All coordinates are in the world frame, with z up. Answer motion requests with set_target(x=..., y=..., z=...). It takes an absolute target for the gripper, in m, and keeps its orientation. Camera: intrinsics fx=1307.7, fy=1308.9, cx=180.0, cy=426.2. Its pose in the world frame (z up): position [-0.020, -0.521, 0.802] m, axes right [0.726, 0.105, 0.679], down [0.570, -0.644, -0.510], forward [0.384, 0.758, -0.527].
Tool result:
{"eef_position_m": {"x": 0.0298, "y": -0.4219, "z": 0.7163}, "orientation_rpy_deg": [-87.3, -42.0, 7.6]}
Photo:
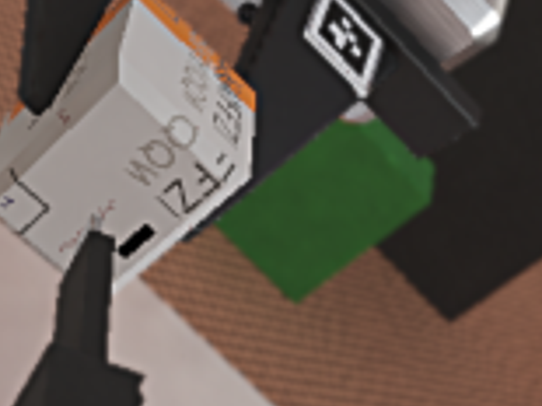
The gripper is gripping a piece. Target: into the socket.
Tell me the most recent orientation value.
[-87.3, -42.0, 7.6]
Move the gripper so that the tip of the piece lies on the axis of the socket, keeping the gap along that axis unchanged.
set_target(x=0.0416, y=-0.4222, z=0.7094)
